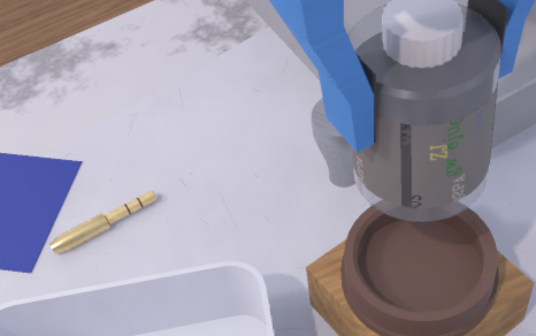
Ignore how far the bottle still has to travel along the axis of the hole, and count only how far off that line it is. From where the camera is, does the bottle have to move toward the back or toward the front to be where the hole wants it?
front
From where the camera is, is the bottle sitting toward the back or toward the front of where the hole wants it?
back
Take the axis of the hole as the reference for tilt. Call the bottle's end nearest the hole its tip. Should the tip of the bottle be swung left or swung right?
It should be swung left.
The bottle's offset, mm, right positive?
-2.5 mm
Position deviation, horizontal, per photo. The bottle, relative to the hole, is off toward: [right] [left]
Left
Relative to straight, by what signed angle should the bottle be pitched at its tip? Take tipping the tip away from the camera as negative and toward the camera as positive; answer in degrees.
-3°
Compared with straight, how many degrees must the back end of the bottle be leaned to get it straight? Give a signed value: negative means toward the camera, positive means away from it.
-3°
